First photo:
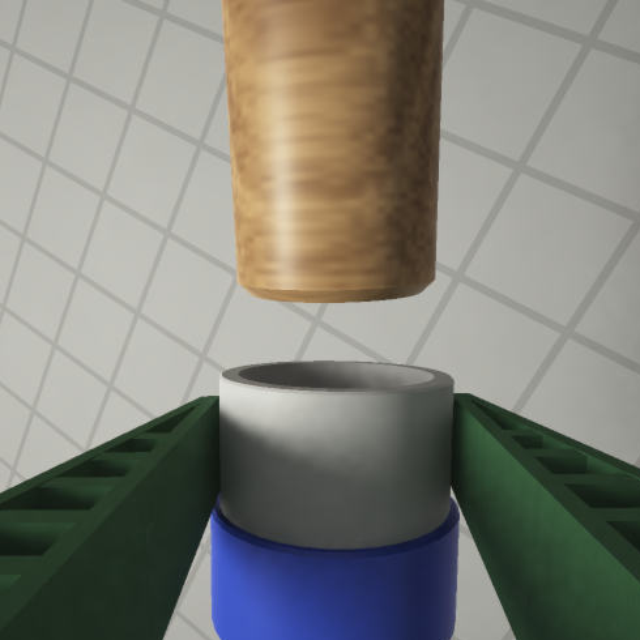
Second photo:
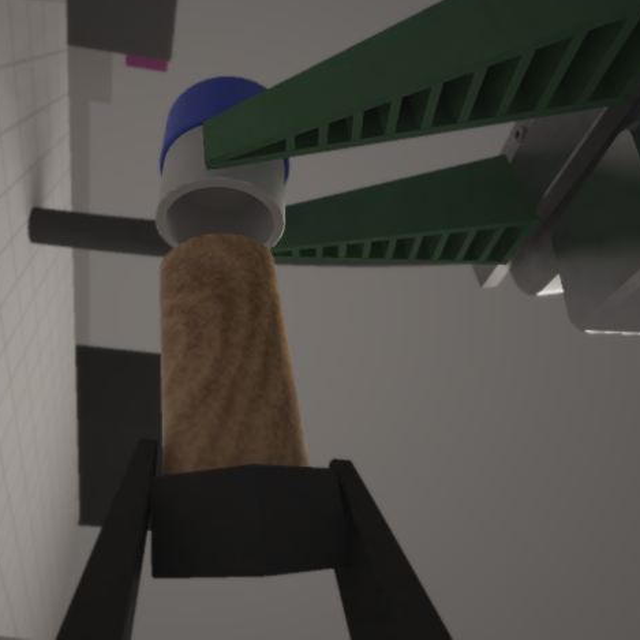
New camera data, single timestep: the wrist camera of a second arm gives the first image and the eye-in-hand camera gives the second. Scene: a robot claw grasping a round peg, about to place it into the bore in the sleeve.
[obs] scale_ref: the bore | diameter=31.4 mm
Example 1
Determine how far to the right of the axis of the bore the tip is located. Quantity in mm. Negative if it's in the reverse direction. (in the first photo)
-0.1
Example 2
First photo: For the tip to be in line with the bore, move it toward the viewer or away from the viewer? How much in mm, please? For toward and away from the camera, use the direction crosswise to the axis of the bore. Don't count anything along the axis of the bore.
0.0 mm
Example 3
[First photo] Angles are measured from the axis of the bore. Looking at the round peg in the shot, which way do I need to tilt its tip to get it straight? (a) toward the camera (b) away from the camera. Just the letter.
a
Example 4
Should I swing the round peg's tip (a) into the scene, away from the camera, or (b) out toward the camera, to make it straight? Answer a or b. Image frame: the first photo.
b
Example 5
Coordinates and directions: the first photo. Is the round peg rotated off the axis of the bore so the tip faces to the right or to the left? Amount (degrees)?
Right, 1°
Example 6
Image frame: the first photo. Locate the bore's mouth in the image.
(335, 372)
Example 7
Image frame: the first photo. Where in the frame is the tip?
(335, 290)
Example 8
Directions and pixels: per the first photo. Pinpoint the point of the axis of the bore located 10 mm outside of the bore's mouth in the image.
(336, 311)
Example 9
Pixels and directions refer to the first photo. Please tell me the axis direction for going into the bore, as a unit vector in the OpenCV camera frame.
[-0.01, 1.00, 0.09]
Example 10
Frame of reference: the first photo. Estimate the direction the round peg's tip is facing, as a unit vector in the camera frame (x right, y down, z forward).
[0.02, 0.97, 0.24]
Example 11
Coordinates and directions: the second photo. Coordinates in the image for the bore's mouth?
(219, 226)
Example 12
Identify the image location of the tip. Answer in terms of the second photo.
(215, 264)
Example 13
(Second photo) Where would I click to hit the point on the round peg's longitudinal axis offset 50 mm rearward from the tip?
(233, 452)
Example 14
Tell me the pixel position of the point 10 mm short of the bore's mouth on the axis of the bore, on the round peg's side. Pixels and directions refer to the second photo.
(216, 254)
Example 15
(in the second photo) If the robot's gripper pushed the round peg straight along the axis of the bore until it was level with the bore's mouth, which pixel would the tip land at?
(218, 226)
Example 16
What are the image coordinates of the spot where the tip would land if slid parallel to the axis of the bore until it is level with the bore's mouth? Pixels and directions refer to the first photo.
(334, 372)
